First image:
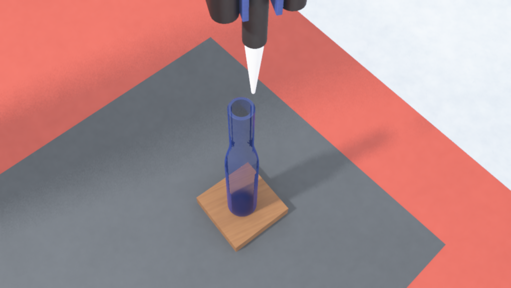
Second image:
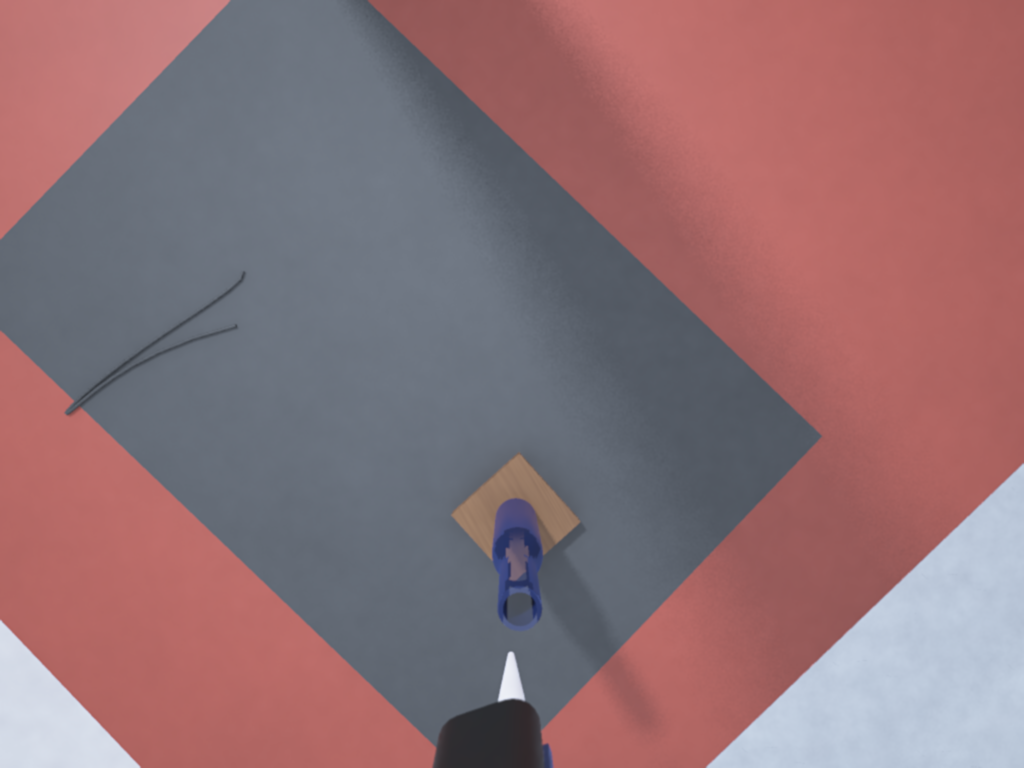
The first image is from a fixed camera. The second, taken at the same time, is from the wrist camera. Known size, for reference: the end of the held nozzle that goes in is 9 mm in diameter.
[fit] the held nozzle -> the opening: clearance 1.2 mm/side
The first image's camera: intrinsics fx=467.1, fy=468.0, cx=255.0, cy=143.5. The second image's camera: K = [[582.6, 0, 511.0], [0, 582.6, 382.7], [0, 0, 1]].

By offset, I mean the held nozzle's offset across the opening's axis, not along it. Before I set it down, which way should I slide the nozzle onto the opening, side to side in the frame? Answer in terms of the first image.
Left
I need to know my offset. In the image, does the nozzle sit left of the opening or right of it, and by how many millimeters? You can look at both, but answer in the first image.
Right of it, 6.2 mm
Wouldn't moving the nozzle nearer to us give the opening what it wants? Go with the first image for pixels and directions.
No
